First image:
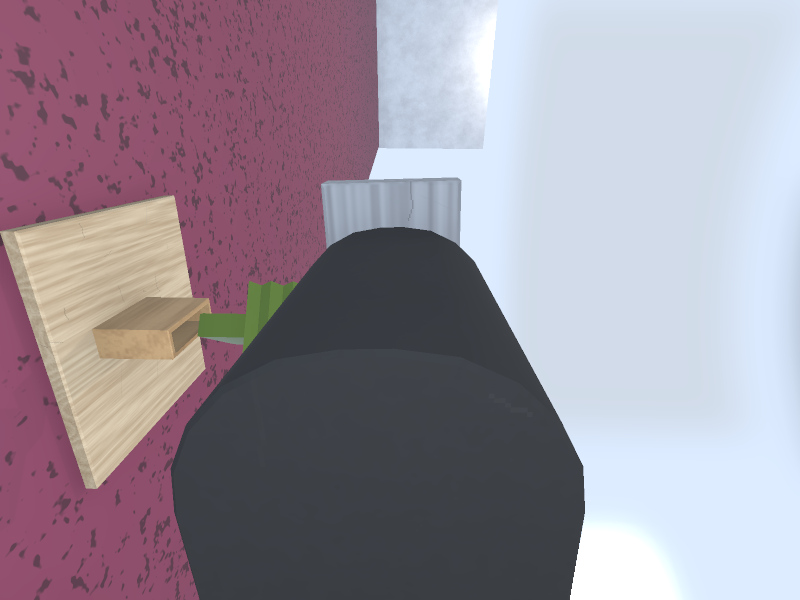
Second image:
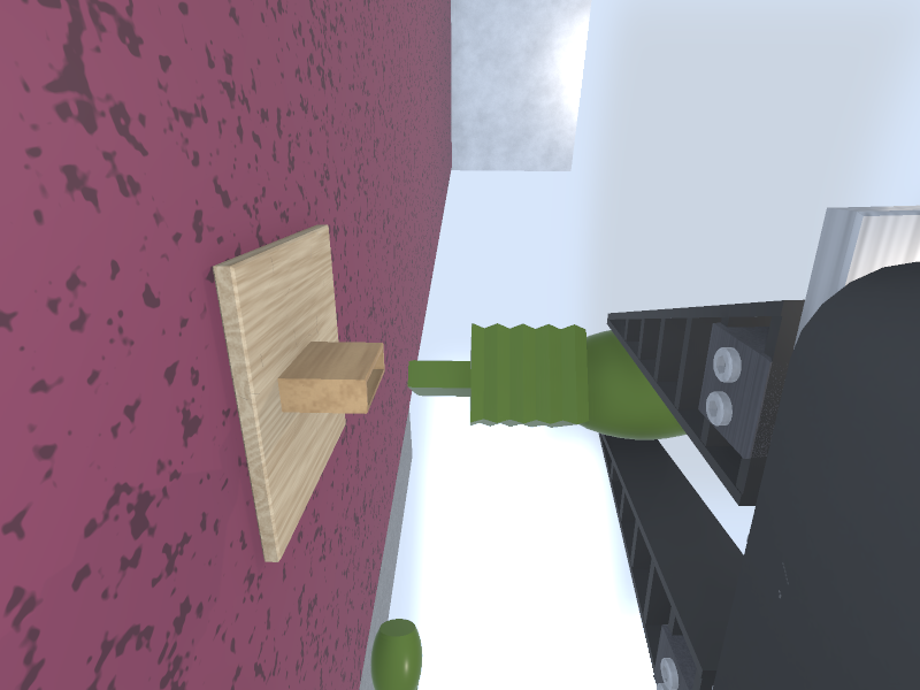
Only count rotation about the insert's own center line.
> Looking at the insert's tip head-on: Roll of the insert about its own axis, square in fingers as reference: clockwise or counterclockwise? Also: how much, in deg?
32° counterclockwise
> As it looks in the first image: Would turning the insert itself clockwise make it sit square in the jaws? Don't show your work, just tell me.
No
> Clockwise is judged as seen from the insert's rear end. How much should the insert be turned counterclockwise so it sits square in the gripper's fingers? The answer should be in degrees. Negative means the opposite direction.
+32
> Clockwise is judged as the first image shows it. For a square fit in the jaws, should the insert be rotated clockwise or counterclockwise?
Counterclockwise
